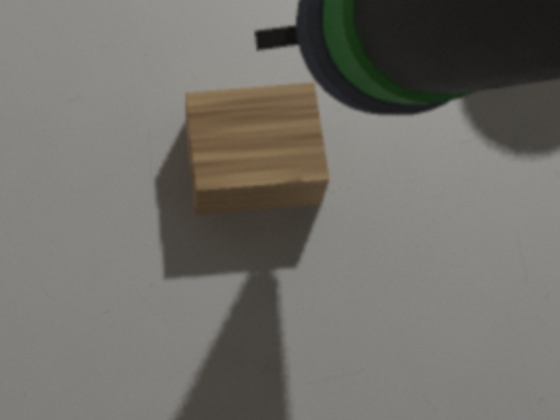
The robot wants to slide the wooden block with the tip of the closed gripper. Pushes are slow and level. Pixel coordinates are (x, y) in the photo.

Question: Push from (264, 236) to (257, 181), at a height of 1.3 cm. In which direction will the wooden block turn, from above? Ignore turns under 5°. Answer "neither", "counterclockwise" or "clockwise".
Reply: neither
